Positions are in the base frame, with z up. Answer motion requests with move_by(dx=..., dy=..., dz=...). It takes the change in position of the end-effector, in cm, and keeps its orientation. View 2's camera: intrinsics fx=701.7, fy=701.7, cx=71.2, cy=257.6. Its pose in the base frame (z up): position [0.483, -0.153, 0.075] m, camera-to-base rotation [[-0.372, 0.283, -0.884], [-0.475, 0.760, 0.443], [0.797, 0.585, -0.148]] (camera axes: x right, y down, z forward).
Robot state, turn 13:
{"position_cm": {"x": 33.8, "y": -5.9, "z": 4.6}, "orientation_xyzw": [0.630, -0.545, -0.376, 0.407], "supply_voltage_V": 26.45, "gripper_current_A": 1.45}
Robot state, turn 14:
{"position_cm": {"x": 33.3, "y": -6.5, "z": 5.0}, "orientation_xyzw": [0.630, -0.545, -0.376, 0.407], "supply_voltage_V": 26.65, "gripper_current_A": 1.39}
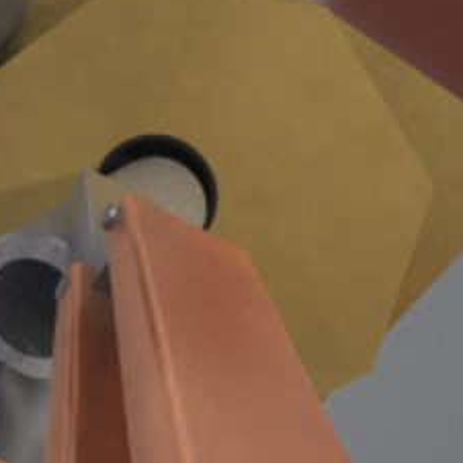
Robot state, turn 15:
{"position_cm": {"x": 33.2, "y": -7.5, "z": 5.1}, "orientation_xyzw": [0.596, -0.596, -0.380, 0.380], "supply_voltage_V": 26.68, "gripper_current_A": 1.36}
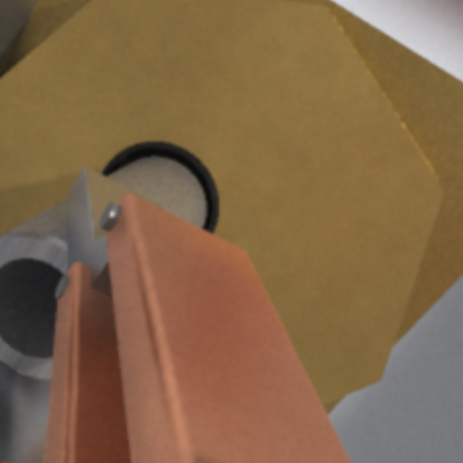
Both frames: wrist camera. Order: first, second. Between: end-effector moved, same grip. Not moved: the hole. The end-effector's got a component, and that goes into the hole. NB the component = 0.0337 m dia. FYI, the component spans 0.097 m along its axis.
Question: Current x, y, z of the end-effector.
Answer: {"x": 33.2, "y": -7.5, "z": 5.1}
